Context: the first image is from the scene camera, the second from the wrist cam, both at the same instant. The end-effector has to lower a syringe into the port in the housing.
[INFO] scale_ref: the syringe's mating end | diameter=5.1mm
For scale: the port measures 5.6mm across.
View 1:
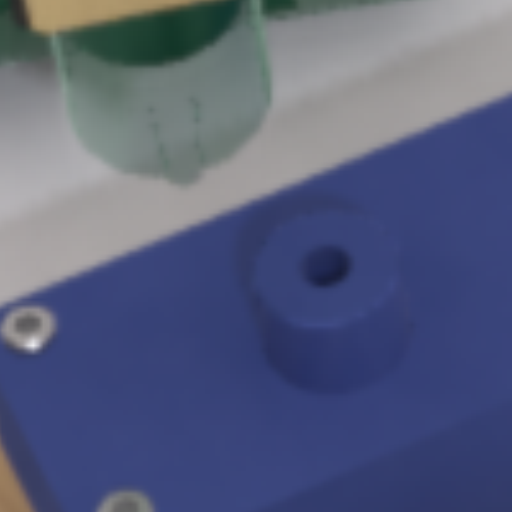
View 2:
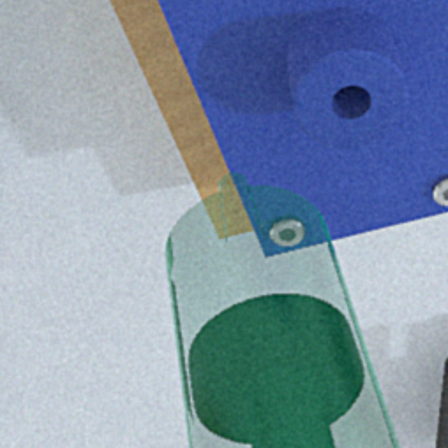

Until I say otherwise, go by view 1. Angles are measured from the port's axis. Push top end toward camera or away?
away
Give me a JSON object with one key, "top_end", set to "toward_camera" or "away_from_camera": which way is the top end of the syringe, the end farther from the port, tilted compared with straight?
{"top_end": "toward_camera"}
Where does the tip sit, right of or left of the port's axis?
left
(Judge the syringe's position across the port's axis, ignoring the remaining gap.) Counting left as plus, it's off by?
13.0 mm
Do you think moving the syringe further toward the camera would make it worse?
No
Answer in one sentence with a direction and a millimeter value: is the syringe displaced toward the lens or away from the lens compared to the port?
It is displaced 16.8 mm away from the lens.
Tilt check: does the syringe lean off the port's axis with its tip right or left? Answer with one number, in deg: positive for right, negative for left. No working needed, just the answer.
-1
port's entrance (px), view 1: (325, 266)
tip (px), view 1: (184, 170)
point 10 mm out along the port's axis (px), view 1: (315, 205)
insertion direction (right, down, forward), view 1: [0.07, 0.69, 0.72]
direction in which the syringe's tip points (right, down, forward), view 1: [0.03, 0.61, 0.79]
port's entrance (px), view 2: (351, 102)
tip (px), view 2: (232, 183)
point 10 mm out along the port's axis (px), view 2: (360, 145)
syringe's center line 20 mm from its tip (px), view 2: (254, 277)
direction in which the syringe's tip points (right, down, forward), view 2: [-0.23, -0.67, 0.71]
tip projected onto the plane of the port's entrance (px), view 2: (232, 181)
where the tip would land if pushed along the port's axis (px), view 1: (184, 172)
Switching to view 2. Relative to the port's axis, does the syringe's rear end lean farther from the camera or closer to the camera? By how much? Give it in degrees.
0°
